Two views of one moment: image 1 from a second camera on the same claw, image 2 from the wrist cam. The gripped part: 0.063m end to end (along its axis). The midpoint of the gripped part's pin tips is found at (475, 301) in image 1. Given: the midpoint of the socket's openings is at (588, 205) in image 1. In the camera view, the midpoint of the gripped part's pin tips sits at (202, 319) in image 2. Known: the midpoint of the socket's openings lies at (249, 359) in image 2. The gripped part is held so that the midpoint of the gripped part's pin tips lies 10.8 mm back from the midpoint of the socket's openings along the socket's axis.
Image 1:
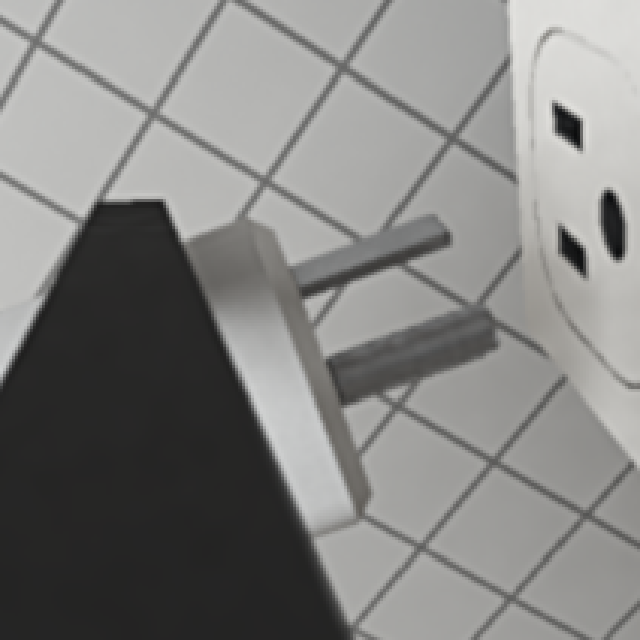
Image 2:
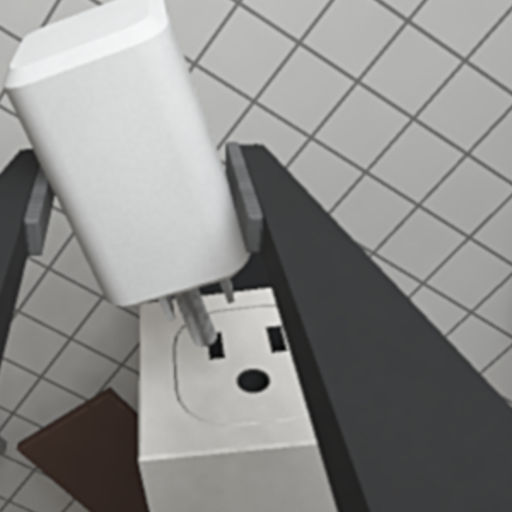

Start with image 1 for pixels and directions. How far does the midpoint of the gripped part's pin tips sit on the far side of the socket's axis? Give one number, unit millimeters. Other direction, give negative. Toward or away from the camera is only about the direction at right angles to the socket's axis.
3.7
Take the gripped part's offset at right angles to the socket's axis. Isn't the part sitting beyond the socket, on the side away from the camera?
Yes
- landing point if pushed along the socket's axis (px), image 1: (588, 282)
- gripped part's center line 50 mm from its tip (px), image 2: (111, 99)
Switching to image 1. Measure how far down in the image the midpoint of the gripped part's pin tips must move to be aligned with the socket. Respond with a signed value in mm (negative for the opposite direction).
-7.1
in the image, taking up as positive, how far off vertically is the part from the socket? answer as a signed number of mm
-7.1 mm
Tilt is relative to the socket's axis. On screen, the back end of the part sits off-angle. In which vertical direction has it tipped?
Down
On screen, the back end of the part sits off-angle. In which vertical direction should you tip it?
Up
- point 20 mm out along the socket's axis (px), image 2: (238, 278)
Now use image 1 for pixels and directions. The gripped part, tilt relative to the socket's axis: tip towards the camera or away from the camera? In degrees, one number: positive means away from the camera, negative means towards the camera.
-3.6
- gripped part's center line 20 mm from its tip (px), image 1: (279, 372)
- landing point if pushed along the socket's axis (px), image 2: (209, 361)
